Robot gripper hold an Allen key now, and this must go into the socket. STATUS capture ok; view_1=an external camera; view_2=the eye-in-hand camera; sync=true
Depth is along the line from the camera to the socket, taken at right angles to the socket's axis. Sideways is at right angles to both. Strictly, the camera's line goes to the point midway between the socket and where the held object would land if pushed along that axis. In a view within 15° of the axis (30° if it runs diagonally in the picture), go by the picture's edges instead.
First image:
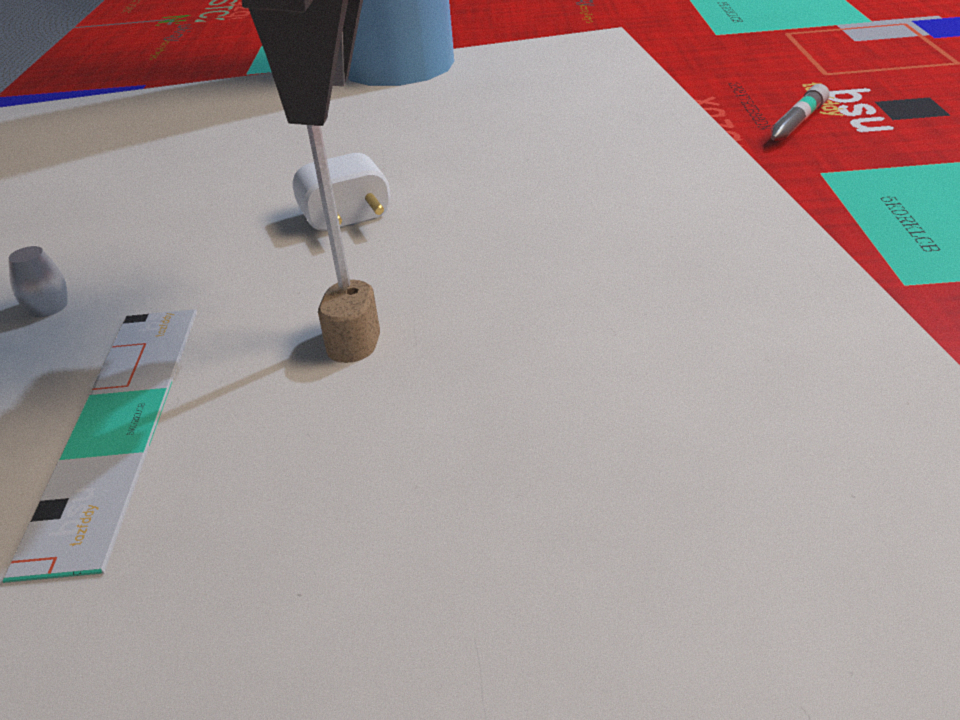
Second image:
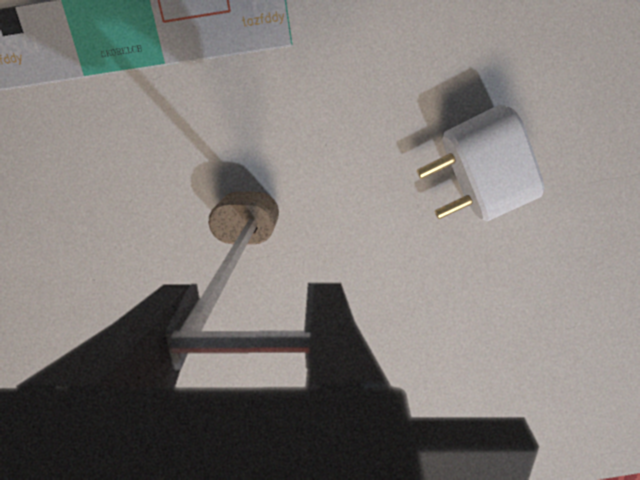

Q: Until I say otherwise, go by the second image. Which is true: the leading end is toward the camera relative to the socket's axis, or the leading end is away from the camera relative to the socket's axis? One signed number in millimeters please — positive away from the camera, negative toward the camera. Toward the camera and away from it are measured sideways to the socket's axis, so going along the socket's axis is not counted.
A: -3

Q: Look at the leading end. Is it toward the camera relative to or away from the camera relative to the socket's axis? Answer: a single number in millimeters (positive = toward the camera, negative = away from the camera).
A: 3
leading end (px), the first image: [344, 285]
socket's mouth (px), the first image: [352, 291]
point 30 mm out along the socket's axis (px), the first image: [338, 217]
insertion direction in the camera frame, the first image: [0.08, 0.80, 0.59]
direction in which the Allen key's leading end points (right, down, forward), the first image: [0.08, 0.80, 0.59]
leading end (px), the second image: [252, 223]
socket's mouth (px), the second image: [251, 228]
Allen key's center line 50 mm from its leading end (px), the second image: [223, 275]
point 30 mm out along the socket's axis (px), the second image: [236, 255]
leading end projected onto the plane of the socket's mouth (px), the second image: [253, 222]
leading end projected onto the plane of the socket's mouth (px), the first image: [345, 290]

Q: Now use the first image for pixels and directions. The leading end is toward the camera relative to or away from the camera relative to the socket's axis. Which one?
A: away

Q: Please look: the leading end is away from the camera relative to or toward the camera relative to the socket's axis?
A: away

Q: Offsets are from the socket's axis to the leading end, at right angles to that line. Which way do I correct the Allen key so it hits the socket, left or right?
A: right
